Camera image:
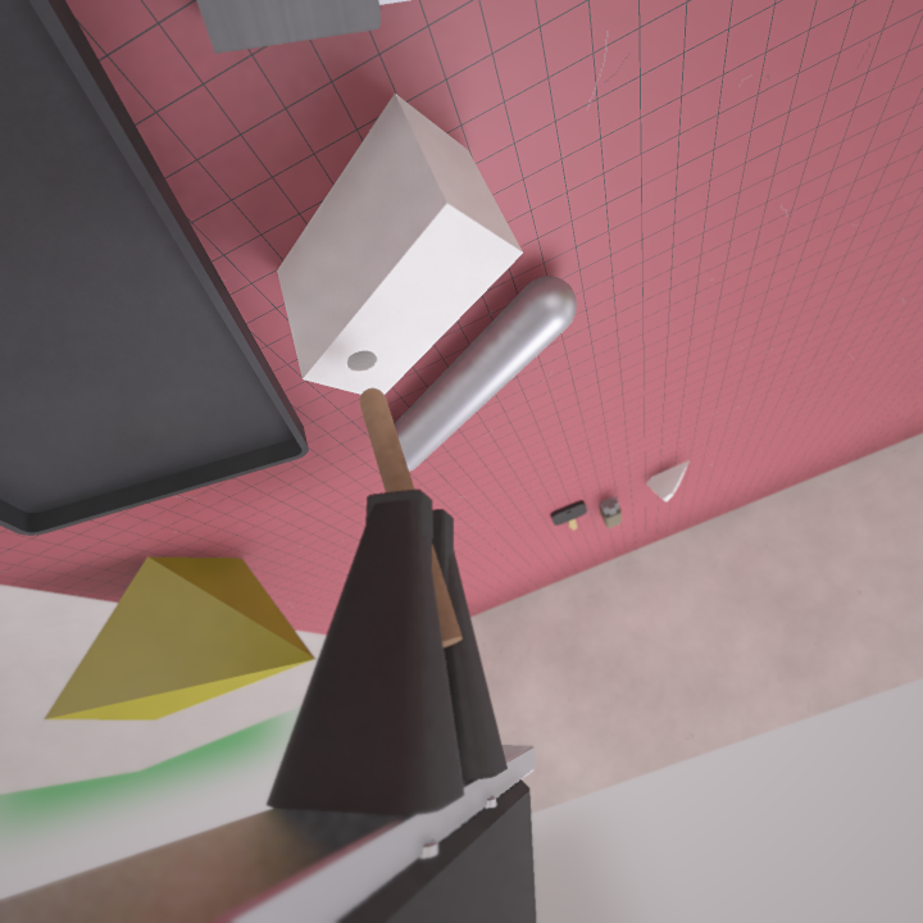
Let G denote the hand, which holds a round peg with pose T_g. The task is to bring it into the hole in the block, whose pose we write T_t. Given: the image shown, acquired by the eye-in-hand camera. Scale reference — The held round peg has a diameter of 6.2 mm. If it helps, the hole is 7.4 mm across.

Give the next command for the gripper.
It's lined up and straight, so guide it straight in.
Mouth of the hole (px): [361, 361]
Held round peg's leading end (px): [369, 391]
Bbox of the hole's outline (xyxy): [346, 351, 376, 371]
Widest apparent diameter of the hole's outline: 30 px
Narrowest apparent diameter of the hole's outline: 19 px
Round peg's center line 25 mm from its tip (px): [397, 481]
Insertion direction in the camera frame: [-0.31, -0.84, 0.45]
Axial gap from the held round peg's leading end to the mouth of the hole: 9.4 mm
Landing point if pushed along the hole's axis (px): [360, 360]
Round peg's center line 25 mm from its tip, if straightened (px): [396, 481]
